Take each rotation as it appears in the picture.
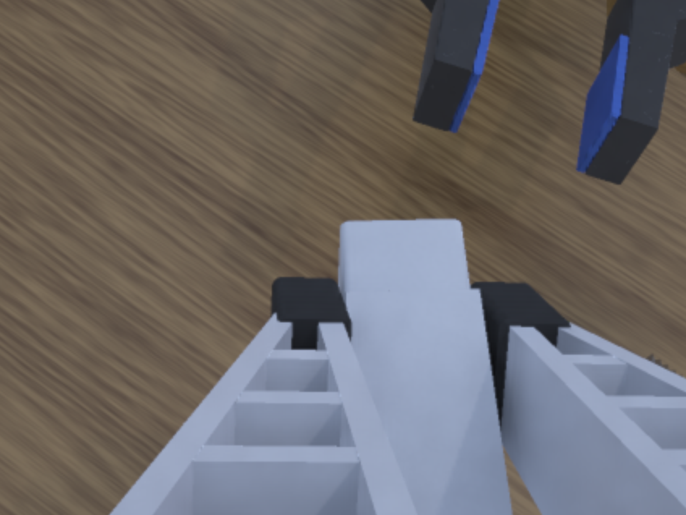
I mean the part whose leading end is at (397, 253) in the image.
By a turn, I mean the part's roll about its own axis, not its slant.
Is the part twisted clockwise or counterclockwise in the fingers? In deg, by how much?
Counterclockwise, 5°
